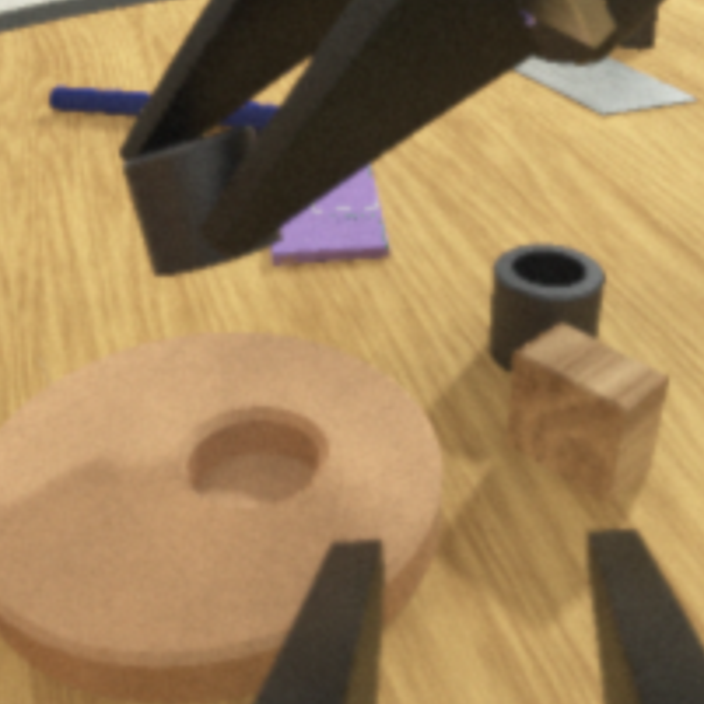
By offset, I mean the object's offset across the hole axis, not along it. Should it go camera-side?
Yes.

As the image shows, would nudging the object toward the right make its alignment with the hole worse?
No

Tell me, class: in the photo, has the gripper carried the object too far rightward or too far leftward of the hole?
It has carried it too far leftward.

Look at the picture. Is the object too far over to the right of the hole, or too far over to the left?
left

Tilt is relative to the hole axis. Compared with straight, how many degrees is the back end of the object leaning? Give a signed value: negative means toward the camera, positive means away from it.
+20°

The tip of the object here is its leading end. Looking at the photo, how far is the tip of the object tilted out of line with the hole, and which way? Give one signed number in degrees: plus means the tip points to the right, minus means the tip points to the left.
9°
